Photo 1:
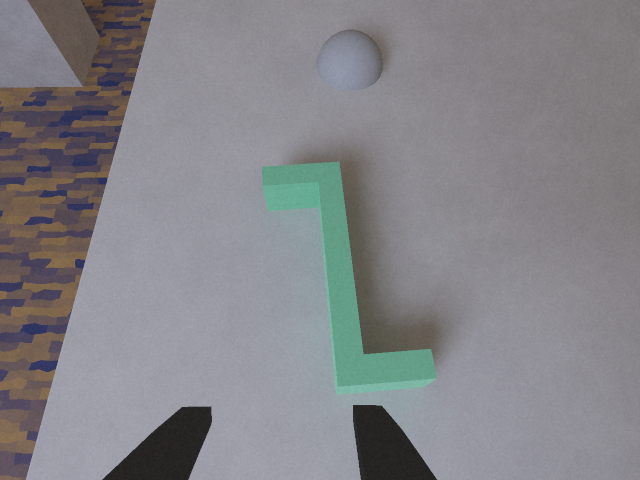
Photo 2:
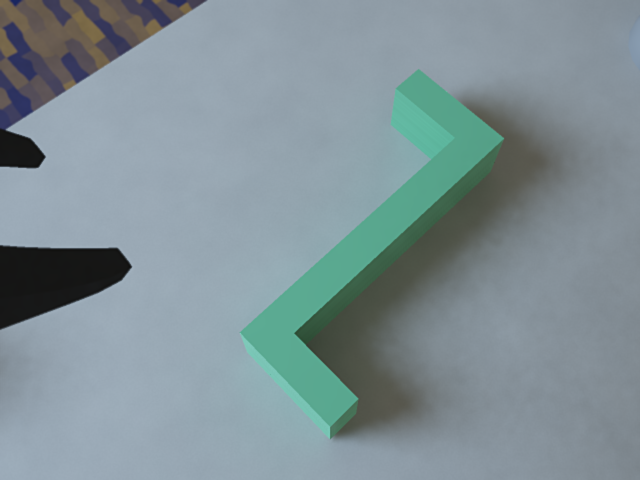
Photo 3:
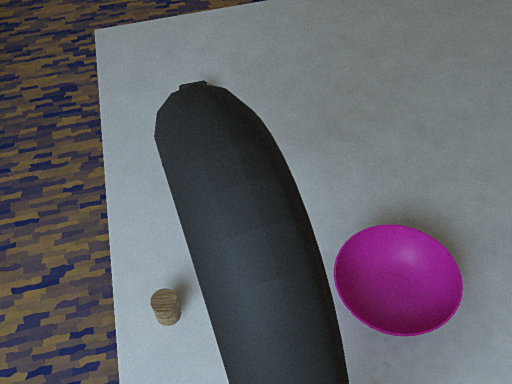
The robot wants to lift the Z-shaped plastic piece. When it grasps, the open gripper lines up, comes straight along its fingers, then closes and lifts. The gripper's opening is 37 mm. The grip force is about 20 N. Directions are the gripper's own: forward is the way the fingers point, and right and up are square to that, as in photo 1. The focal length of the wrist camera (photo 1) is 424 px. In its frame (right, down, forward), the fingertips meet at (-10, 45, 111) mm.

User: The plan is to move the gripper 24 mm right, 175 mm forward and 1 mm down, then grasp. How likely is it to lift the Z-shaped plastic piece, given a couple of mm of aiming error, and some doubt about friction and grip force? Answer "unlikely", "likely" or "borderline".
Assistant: likely

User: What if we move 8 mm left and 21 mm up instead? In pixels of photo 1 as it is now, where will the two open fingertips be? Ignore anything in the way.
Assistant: (175, 337) and (320, 336)
